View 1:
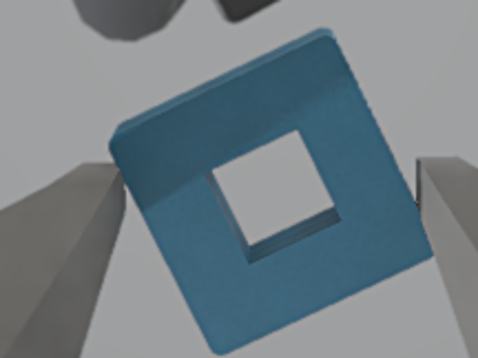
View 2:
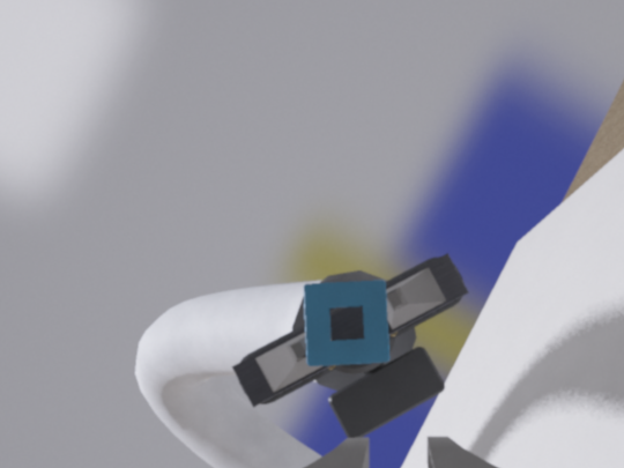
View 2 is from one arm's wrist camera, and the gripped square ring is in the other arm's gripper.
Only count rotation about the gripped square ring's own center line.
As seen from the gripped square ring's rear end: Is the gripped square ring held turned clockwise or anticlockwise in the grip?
anticlockwise
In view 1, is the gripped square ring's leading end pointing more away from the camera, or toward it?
away
